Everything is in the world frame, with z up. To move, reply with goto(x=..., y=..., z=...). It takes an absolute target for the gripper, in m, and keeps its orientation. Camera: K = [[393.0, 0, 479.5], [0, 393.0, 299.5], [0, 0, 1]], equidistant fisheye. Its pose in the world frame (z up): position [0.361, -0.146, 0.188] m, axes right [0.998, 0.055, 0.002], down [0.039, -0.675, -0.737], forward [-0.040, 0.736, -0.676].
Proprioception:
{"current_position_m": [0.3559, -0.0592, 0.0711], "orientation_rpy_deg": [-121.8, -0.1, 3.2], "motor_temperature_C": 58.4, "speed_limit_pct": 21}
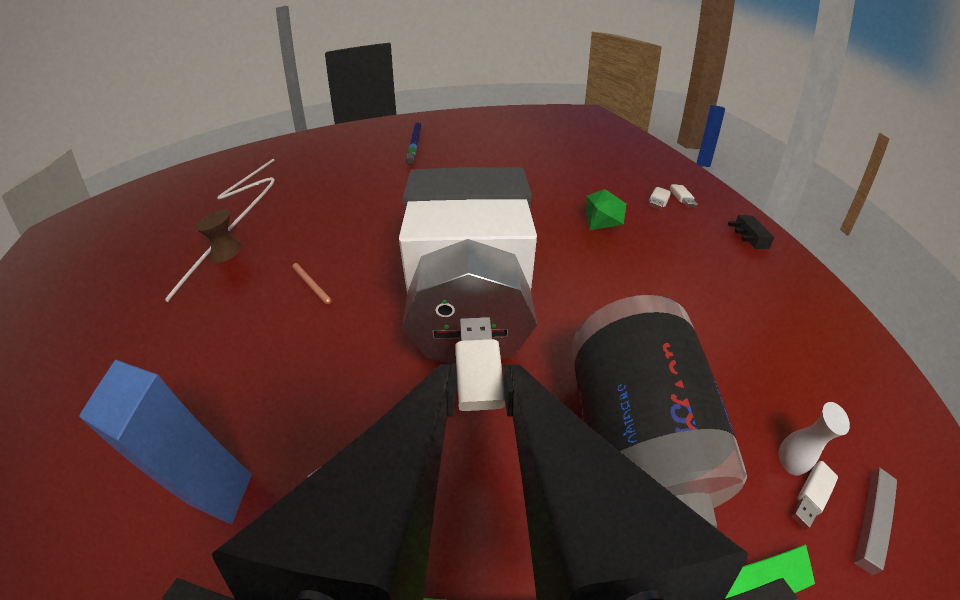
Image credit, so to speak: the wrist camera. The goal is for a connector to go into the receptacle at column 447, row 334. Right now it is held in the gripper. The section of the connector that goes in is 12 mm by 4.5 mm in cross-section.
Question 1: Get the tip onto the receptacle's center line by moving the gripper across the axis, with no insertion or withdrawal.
goto(x=0.3433, y=-0.0603, z=0.0521)

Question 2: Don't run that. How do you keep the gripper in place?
goto(x=0.3559, y=-0.0592, z=0.0711)
